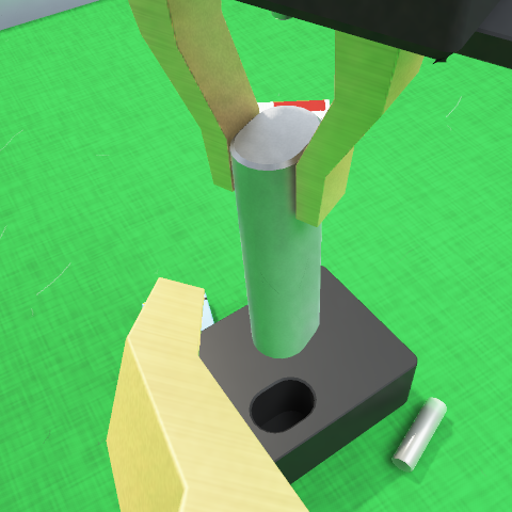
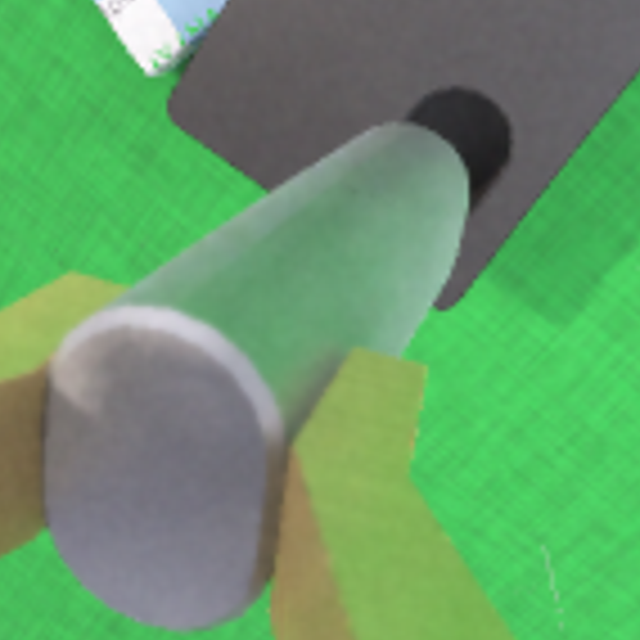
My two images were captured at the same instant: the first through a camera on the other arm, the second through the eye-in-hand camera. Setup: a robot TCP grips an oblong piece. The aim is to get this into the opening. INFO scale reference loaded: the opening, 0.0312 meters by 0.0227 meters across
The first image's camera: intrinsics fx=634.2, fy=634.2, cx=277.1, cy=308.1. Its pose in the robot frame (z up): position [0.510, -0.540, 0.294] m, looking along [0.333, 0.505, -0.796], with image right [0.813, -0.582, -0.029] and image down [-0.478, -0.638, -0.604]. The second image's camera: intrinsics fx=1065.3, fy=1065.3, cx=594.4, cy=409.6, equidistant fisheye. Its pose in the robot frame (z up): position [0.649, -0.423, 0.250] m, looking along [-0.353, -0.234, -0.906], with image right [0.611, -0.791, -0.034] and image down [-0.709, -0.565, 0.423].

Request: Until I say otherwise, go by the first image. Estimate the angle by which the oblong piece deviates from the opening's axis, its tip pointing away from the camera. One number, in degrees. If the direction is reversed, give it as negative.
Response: -1

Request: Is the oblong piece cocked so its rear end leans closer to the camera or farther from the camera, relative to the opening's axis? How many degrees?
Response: Farther, 1 degree

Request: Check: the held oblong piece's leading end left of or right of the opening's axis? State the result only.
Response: Right

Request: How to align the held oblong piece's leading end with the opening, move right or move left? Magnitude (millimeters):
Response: Left, 2.7 mm

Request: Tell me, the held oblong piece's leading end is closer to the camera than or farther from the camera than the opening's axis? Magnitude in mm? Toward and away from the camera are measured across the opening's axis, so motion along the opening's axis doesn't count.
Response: Farther, 1.9 mm

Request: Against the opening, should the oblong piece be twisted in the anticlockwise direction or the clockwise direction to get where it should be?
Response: clockwise

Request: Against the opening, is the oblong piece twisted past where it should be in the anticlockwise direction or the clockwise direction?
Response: anticlockwise

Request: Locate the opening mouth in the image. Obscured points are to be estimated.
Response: x=282, y=404

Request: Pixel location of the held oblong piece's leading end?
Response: x=286, y=329

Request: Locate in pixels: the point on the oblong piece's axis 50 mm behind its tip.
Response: x=282, y=240

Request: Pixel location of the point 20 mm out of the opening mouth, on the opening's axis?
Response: x=281, y=382

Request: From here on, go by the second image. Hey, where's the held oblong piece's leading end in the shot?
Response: x=396, y=215

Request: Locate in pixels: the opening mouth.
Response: x=445, y=159

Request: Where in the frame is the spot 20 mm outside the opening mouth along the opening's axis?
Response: x=428, y=179

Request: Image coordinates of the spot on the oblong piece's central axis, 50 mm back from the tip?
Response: x=301, y=316

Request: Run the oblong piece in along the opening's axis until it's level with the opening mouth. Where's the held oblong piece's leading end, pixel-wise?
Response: x=453, y=146

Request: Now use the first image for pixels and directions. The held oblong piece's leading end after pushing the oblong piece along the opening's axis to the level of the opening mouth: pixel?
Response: x=288, y=400

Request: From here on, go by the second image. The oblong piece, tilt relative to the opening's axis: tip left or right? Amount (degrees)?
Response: Right, 1 degree

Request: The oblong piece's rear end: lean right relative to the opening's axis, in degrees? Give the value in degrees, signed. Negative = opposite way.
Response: -1
